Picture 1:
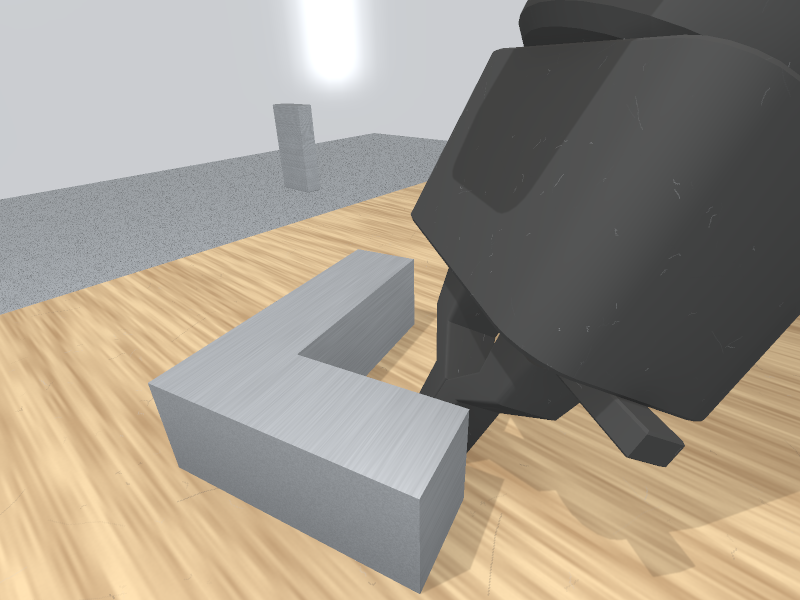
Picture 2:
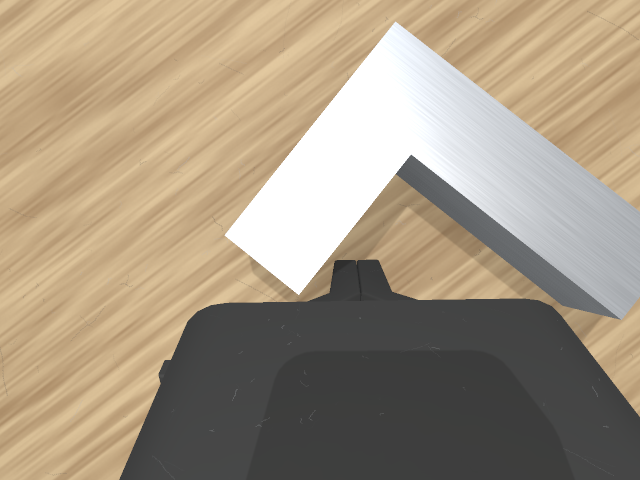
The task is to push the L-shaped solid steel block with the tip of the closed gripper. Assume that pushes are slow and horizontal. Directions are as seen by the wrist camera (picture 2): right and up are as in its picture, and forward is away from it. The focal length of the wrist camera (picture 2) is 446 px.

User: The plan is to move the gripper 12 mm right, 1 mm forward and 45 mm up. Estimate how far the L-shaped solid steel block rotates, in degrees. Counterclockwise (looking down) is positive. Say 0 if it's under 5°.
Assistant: -20
